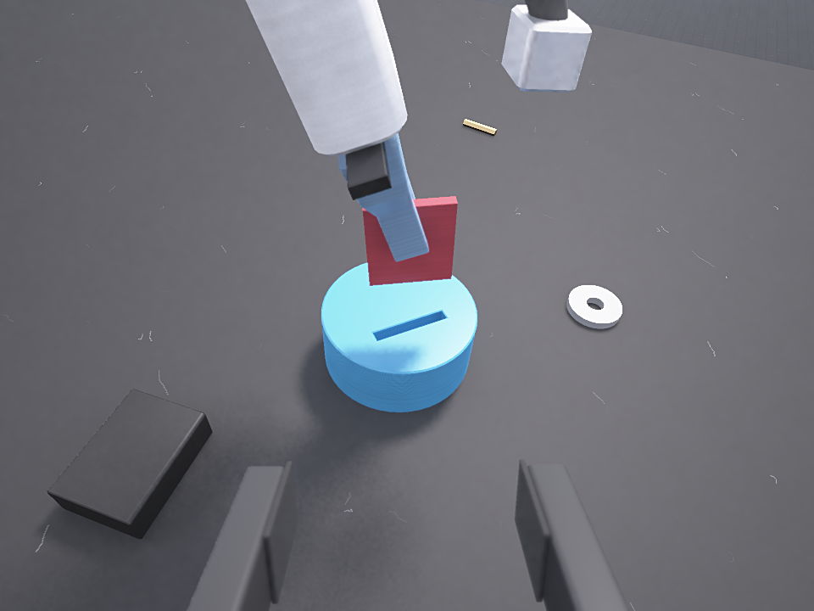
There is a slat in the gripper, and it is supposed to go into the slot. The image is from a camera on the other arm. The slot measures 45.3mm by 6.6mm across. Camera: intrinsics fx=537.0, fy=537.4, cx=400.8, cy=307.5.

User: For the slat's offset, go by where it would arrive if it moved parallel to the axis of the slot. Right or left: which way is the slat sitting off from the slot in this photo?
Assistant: left
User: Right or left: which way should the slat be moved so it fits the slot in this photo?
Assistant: right
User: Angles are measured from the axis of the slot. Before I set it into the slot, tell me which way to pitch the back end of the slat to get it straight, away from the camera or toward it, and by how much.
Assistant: Away from the camera by 3°
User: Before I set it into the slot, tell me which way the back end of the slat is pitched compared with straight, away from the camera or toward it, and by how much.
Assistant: Toward the camera by 3°
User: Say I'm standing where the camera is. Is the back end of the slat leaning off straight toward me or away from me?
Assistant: Toward
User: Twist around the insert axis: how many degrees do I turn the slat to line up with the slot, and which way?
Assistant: 19°, counterclockwise
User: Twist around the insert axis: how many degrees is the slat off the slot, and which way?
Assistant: 19°, clockwise
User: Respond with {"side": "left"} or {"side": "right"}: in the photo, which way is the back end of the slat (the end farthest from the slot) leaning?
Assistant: {"side": "left"}
